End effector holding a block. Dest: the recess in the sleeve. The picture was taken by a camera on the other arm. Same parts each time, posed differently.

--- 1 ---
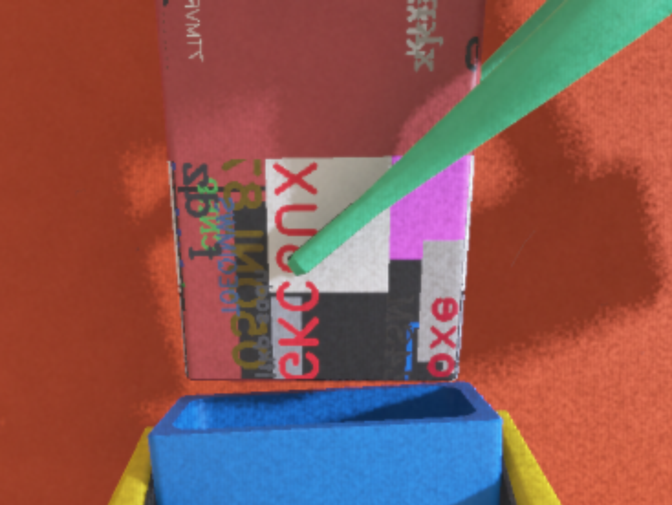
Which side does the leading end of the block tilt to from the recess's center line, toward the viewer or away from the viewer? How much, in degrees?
Away, 5°

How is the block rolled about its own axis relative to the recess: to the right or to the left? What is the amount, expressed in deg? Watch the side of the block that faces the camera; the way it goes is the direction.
Left, 1°
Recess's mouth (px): (322, 406)

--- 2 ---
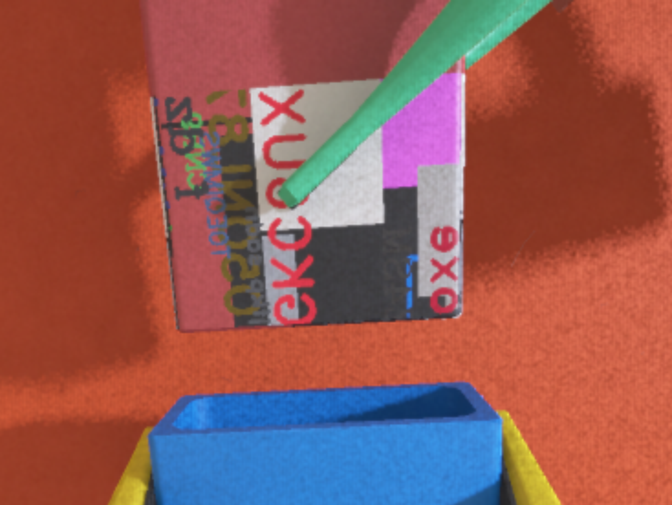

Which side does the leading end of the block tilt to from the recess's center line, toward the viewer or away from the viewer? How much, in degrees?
0°

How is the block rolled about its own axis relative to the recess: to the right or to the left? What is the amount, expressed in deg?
0°
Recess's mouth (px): (322, 406)

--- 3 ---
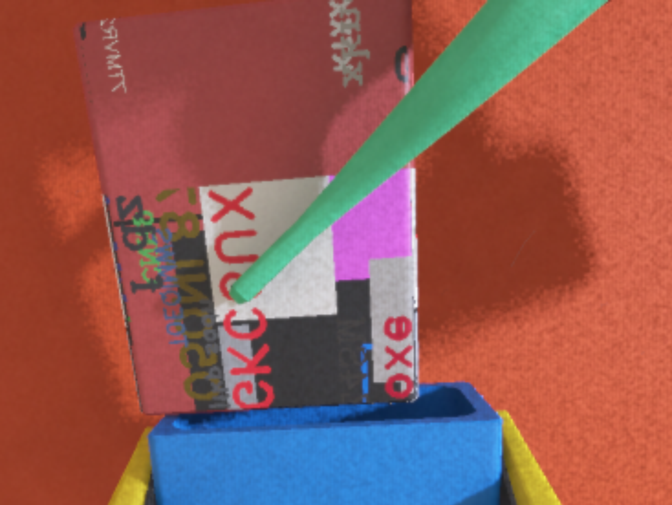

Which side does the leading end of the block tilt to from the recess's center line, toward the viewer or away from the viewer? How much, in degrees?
Away, 4°

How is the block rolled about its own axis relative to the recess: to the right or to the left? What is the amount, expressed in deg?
Left, 2°
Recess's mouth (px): (322, 406)

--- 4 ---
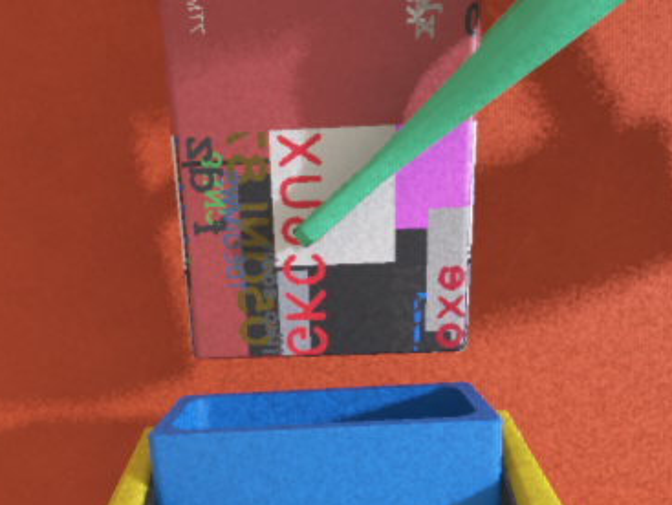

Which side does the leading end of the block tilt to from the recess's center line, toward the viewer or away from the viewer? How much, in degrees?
Away, 3°

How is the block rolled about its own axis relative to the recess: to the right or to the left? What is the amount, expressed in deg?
0°
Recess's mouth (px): (322, 406)
